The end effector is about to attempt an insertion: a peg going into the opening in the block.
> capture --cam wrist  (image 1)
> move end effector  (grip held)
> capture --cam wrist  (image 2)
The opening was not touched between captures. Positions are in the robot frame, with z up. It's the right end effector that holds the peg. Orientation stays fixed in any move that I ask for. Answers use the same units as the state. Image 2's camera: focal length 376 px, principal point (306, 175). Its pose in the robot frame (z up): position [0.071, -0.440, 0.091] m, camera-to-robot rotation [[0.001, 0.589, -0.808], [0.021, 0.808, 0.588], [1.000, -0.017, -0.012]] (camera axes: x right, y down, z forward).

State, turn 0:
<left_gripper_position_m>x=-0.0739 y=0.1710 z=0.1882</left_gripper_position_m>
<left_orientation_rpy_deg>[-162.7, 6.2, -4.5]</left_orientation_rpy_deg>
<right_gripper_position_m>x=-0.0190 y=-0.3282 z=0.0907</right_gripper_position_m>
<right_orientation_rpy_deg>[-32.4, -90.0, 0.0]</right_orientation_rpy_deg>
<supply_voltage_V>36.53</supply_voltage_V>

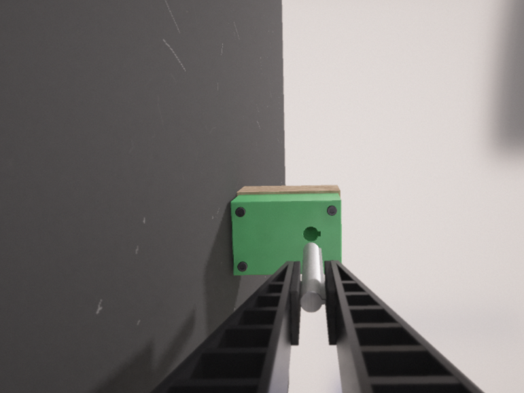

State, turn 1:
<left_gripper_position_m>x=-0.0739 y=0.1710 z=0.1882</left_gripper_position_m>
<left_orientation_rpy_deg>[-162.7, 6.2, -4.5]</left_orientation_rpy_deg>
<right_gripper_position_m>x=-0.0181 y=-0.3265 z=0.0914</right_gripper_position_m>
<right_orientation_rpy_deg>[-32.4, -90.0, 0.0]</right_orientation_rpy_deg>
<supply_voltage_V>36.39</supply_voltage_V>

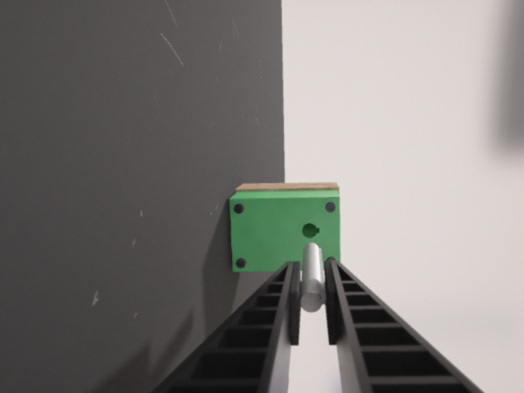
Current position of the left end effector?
x=-0.0739 y=0.1710 z=0.1882
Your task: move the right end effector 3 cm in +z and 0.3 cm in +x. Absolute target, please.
x=-0.0151 y=-0.3265 z=0.1214
